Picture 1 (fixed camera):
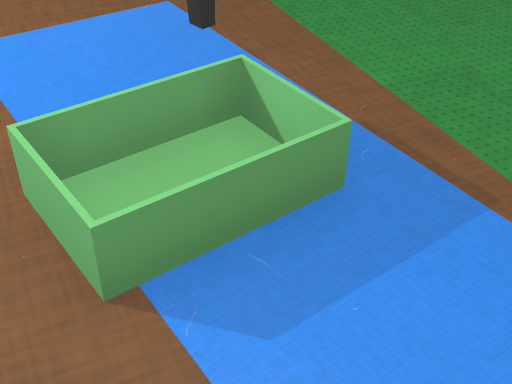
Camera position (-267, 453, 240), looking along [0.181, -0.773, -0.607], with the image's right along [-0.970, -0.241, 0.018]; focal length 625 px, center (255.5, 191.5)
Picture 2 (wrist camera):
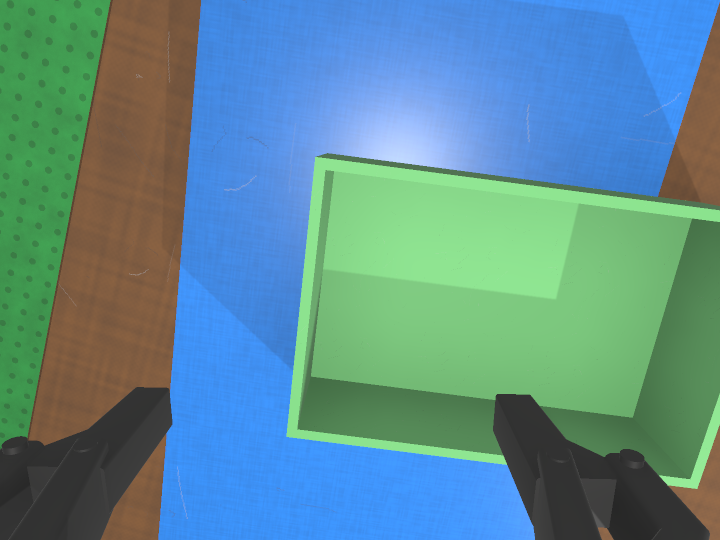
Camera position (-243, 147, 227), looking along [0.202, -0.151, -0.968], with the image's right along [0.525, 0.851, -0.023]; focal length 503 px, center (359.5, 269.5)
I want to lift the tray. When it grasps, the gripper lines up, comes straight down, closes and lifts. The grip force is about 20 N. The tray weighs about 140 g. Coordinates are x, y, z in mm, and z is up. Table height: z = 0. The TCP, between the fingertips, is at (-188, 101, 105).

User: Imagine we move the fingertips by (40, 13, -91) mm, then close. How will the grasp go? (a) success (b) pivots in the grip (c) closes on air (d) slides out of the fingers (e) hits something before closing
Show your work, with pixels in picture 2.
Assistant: Open fingertips: (321, 360) and (513, 363)
Their height above the table: 14 mm
Way in: a finger hits the tray at (292, 383).
Answer: e

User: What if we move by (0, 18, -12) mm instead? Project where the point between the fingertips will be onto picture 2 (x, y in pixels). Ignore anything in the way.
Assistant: (385, 360)

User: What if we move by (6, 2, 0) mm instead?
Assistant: (350, 422)

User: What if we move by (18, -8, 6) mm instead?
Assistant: (341, 486)

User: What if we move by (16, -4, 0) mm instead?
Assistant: (349, 460)

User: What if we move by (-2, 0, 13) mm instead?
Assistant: (322, 430)

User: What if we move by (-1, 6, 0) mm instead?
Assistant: (346, 396)
